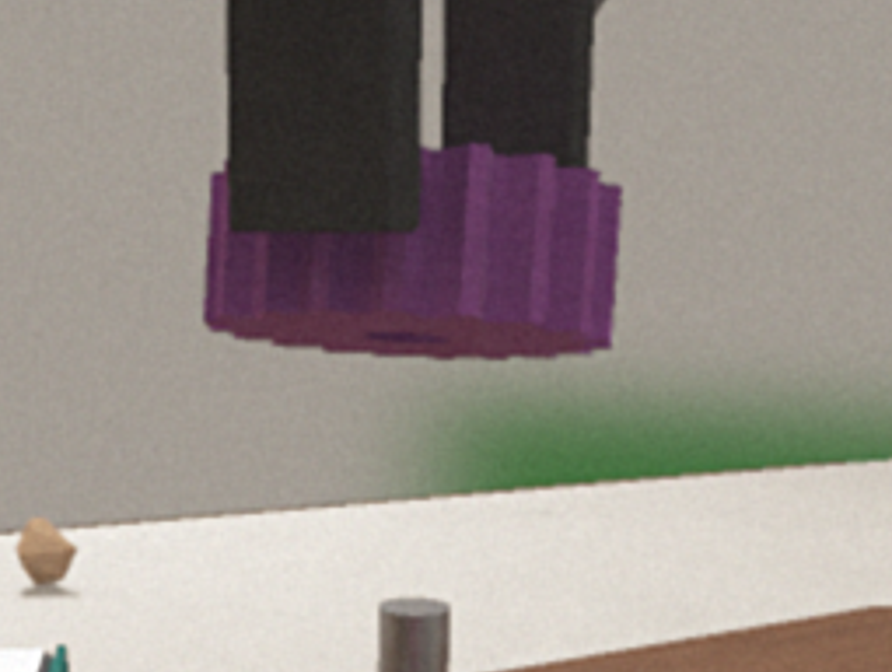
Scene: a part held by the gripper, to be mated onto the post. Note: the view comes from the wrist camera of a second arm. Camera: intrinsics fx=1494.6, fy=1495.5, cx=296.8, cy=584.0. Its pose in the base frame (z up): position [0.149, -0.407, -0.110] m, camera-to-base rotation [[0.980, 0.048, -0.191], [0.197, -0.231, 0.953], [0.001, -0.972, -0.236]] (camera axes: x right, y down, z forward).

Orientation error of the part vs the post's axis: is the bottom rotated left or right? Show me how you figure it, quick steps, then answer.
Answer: Bottom at [405, 338]
10 mm back along its center line: [412, 239]
If it were straight, that would be at [407, 237]
The difference has a component of 4.4 px right
At about 9.87 px/mm, that's 4.4 / 9.87 = 0.4 mm
Its tail end leans asin(0.4 / 10) = 2° that way, so its bottom points left
Final answer: Left
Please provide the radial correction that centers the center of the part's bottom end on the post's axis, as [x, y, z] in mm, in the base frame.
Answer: [1.5, -0.3, 0.0]
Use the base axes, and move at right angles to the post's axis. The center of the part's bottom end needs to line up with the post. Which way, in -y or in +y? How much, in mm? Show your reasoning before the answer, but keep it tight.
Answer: Move right ≈ 1.5 mm, along [0.99, 0.12, 0.00]
Move away from the camera ≈ -0.5 mm, along [-0.12, 0.99, 0.00]
y: 1.5 × 0.12 + -0.5 × 0.99 = -0.3 mm
Final answer: -y, 0.3 mm
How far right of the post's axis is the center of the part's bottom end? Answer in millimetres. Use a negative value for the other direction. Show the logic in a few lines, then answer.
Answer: Bottom at [405, 338], post at [414, 605]
Gap along the axis ≈ 28.2 mm
Pushed straight on, it lands at [400, 604]
Its miss has a component of 13.8 px left
Scale that way ≈ 9.39 px/mm
Offset = 13.8 / 9.39 = 1.5 mm
Final answer: -1.5
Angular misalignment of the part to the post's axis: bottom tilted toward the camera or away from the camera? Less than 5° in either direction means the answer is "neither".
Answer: Toward
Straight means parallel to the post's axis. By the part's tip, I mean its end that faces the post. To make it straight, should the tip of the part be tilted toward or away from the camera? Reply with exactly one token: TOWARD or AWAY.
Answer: AWAY
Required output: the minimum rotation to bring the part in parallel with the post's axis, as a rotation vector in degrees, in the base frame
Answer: [11, -1, 0]
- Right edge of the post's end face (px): [451, 606]
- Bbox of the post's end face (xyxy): [377, 596, 451, 615]
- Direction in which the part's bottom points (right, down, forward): [-0.06, 1.00, 0.05]
